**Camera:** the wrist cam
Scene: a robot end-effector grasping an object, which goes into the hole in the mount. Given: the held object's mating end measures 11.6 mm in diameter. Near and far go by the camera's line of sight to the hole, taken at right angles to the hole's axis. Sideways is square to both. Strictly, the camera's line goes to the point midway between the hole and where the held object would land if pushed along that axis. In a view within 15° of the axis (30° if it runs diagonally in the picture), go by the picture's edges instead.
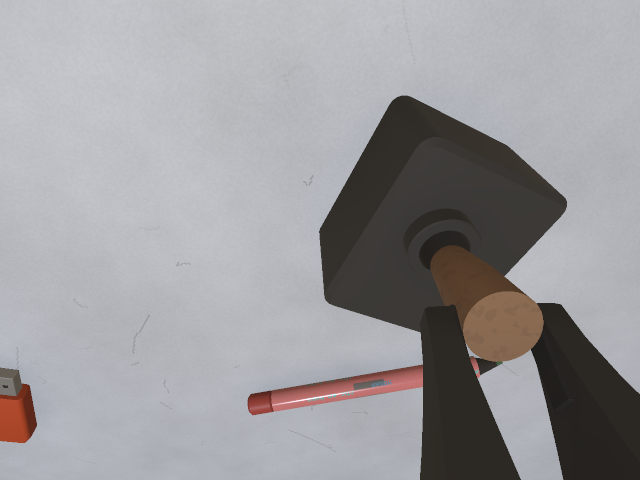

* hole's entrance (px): (444, 251)
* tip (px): (451, 264)
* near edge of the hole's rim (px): (435, 233)
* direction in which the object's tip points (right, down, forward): [0.02, -0.29, 0.96]
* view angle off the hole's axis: 42°
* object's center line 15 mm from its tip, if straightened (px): (475, 313)
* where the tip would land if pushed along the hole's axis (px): (445, 254)
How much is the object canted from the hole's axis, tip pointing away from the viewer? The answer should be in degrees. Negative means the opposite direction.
18
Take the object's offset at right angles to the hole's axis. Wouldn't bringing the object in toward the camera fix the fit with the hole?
Yes
